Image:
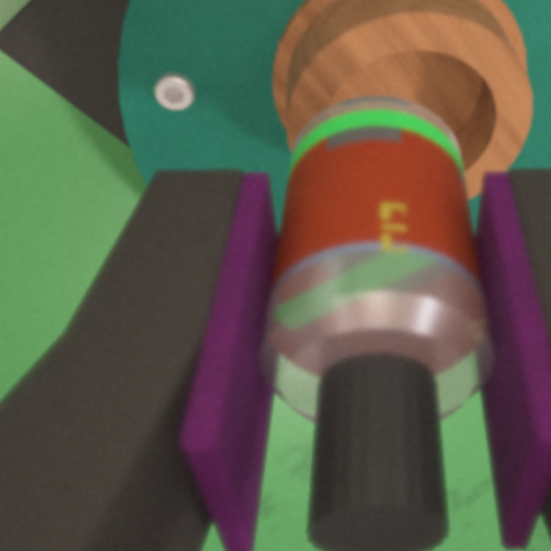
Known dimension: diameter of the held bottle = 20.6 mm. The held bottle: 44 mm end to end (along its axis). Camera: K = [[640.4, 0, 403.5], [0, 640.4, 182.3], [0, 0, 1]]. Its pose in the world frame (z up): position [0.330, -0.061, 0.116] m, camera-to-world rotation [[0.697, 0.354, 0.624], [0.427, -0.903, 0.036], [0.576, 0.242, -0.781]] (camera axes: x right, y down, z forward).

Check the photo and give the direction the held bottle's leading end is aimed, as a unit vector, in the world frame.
[0.22, 0.60, -0.77]

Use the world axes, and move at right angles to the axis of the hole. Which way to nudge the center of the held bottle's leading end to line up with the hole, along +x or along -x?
+x

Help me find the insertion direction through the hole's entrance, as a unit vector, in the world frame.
[0.15, 0.55, -0.82]

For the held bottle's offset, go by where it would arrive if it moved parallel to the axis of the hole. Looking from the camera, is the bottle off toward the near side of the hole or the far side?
Near side

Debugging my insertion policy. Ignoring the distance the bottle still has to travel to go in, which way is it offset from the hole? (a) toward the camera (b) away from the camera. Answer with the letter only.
a

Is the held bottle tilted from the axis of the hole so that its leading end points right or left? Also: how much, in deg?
right, 5°
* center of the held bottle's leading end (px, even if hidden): [376, 157]
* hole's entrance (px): [411, 127]
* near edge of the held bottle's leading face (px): [364, 101]
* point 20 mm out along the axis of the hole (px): [436, 230]
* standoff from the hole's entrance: 7.5 mm
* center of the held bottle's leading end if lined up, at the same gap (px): [420, 162]
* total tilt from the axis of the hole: 6°
